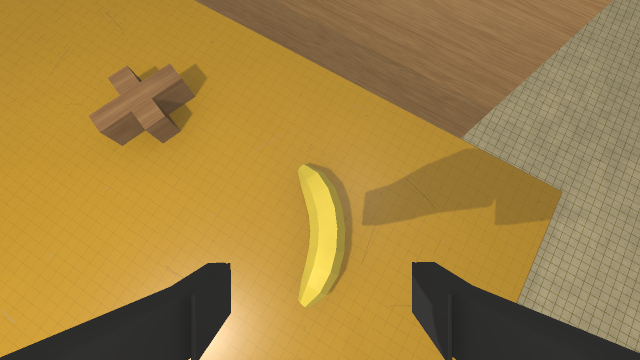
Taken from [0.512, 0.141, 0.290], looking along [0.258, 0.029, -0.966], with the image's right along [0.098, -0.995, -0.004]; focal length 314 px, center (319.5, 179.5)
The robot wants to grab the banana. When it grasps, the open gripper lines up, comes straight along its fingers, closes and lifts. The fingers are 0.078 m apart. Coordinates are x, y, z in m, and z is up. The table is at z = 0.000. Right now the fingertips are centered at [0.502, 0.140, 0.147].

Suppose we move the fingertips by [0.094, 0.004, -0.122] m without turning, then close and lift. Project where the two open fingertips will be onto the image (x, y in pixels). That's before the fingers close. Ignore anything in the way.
[282, 166] and [370, 166]

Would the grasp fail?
Yes.

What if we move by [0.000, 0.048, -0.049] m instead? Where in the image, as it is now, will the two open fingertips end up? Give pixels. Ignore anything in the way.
[173, 273] and [306, 272]

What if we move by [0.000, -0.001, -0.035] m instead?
[250, 283] and [395, 282]
